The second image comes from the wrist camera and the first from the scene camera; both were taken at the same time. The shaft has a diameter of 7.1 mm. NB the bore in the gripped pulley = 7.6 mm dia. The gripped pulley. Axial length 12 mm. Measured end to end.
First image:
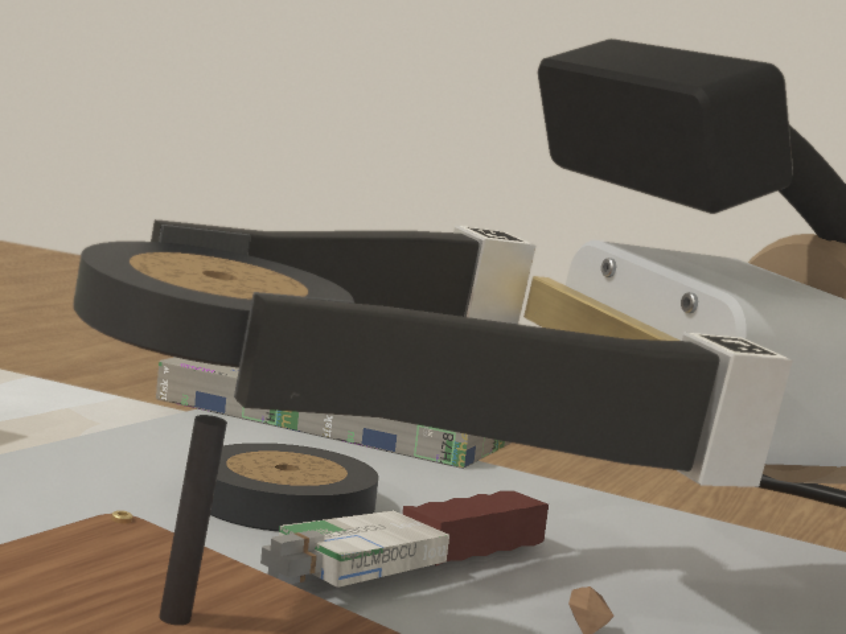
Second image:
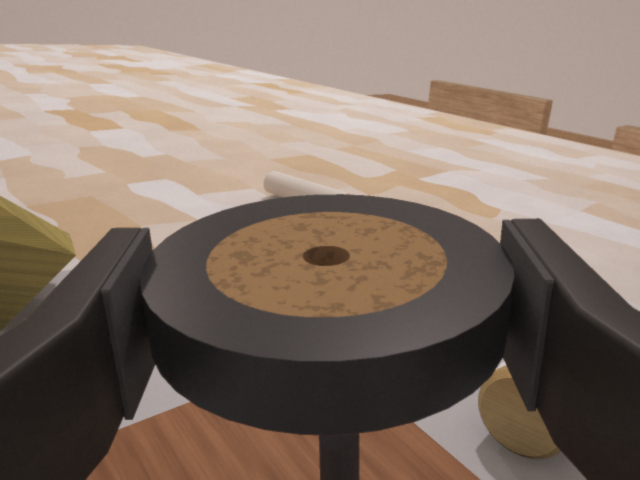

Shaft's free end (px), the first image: (211, 420)
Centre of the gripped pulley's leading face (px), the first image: (210, 329)
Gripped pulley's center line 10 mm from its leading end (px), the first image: (218, 283)
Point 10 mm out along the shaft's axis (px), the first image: (218, 376)
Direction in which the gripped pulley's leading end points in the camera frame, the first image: [-0.20, 0.96, 0.20]
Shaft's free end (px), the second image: (339, 436)
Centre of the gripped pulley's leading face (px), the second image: (327, 319)
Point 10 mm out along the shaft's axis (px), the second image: (338, 389)
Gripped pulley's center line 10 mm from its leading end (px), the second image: (326, 265)
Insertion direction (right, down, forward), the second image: [0.02, 0.91, 0.41]
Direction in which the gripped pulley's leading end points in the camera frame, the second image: [0.02, 0.91, 0.41]
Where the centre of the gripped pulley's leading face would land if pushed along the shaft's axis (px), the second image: (329, 419)
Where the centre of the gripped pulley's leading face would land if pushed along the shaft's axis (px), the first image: (193, 421)
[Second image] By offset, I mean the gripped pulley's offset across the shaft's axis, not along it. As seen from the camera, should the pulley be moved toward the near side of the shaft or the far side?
near
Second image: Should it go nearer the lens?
Yes
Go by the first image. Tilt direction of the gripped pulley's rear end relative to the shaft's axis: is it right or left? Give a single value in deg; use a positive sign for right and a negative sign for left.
0.0
